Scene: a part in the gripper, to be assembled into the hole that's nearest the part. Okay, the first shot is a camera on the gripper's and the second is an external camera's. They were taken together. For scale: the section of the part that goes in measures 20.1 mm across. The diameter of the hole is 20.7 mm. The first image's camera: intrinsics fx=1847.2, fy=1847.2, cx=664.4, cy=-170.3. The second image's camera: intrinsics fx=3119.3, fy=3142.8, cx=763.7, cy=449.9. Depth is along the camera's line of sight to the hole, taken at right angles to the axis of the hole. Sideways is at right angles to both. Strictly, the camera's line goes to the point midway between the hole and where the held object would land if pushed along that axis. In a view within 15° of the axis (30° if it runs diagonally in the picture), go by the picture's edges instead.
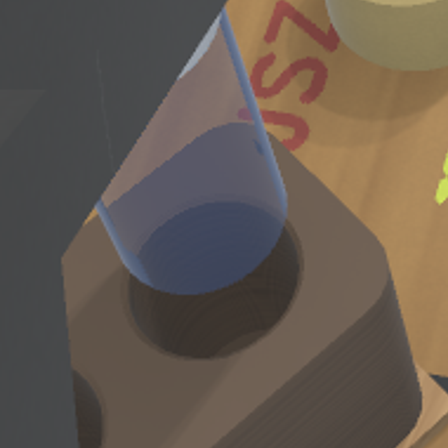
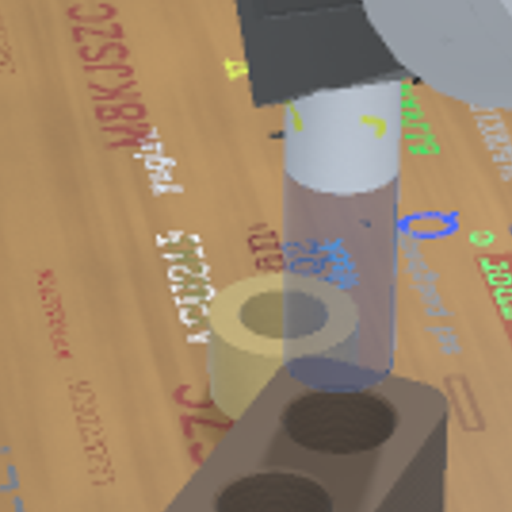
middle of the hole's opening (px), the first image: [212, 274]
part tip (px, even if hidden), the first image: [202, 218]
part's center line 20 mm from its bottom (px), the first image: [166, 132]
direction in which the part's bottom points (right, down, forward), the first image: [0.00, 0.63, 0.77]
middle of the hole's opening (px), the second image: [339, 418]
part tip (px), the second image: [339, 364]
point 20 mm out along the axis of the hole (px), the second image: [340, 328]
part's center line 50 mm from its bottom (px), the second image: [342, 127]
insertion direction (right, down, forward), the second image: [-0.09, 0.81, 0.58]
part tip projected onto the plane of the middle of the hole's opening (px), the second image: [338, 412]
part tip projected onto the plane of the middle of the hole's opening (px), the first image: [219, 260]
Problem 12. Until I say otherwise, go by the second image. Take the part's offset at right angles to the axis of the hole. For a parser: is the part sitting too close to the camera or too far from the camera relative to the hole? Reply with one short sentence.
It is too far from the camera.
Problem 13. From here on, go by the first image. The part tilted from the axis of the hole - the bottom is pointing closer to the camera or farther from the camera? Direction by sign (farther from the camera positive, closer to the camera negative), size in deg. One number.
0
